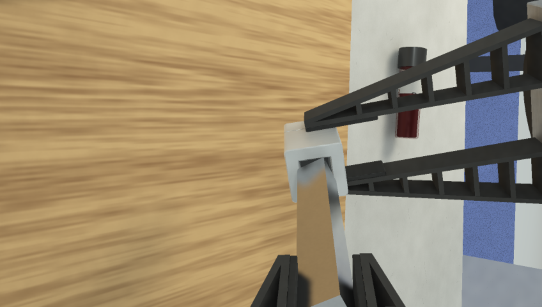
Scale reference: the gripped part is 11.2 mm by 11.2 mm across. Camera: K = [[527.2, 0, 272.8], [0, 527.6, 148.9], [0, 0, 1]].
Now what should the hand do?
Twist the gripped part 18° clockwise, as seen from its tail end. Then push it straight in.

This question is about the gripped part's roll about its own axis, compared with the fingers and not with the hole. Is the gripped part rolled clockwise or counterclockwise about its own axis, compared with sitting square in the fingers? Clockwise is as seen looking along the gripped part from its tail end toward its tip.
Counterclockwise
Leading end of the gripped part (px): (316, 175)
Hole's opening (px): (316, 173)
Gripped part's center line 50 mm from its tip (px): (322, 241)
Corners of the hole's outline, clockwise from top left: (299, 161), (329, 157), (333, 185), (303, 189)
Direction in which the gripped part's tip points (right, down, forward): [0.05, -0.35, 0.94]
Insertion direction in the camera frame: [0.01, -0.34, 0.94]
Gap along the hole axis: 1.6 mm
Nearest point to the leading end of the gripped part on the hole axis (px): (316, 175)
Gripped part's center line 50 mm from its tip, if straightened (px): (327, 241)
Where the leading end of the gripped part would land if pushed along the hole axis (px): (316, 173)
